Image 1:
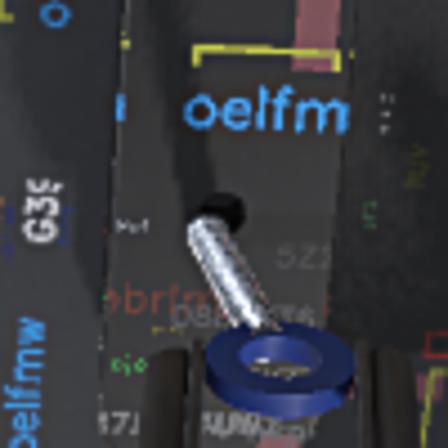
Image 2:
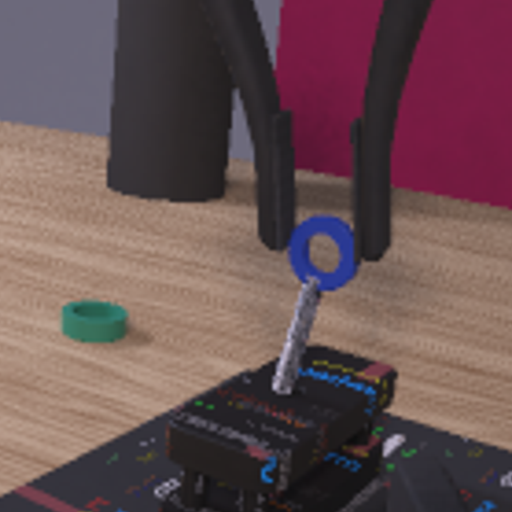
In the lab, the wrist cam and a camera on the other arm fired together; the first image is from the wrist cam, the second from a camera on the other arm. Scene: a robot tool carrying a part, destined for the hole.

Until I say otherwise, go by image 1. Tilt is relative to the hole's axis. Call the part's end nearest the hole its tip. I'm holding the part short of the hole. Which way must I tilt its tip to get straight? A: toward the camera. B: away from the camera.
B

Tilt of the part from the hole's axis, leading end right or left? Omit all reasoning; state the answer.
Left

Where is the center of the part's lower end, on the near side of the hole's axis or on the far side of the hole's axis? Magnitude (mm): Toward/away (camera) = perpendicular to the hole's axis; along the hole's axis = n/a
Far side, 1.6 mm

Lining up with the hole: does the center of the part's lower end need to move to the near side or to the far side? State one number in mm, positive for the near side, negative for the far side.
1.6
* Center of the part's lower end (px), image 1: (206, 232)
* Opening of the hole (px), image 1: (223, 214)
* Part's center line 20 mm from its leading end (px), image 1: (256, 324)
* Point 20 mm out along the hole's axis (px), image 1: (235, 302)
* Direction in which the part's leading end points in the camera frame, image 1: [-0.33, -0.32, 0.89]
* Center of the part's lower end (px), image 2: (281, 389)
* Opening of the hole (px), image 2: (292, 391)
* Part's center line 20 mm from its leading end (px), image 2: (311, 294)
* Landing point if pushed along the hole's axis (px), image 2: (280, 391)
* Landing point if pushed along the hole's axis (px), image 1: (206, 230)

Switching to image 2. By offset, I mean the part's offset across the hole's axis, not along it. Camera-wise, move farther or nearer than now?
Farther
